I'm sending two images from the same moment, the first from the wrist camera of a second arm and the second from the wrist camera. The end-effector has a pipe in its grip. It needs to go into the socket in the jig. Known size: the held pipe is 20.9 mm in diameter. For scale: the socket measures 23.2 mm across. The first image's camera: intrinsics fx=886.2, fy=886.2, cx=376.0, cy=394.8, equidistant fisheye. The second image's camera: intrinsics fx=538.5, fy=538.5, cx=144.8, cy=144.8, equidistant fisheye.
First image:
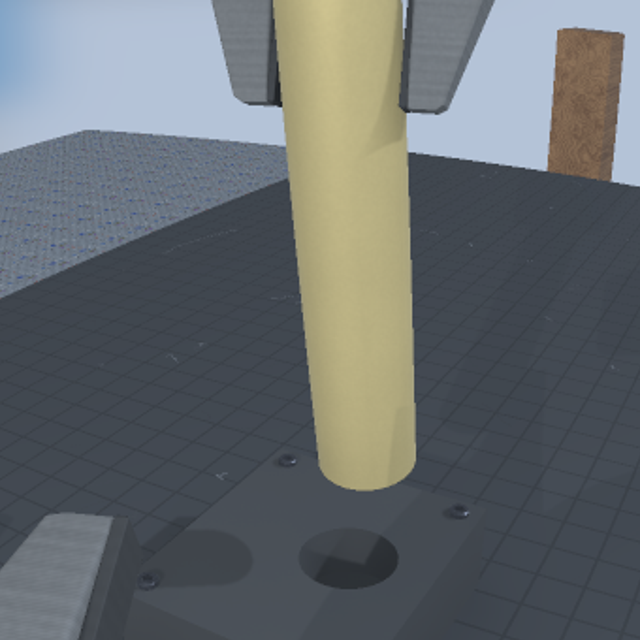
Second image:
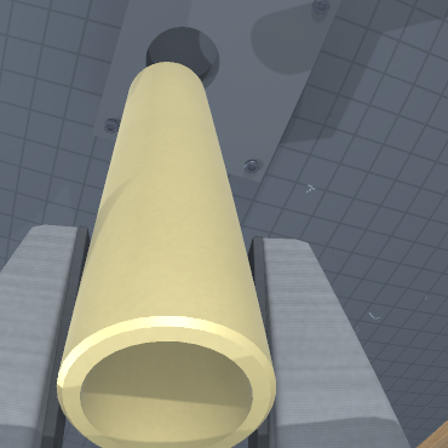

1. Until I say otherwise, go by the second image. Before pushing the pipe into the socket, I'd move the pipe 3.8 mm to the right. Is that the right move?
Not yet. Swing the pipe's back end 10° away from the viewer, pivoting on its tip. Then make that move, and guide it straight in.
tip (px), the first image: (367,457)
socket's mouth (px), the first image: (348,557)
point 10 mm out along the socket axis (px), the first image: (348,522)
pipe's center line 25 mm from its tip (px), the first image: (360,361)
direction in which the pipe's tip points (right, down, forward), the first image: [0.04, 0.81, 0.59]
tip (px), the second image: (167,100)
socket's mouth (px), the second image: (182,62)
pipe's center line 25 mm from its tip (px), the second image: (167,130)
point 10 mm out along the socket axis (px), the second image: (182,74)
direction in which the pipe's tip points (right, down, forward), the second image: [0.04, -0.35, 0.94]
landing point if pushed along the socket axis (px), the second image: (170,63)
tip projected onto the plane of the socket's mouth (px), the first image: (365,558)
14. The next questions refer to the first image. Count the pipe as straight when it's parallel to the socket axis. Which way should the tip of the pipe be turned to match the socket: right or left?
Left
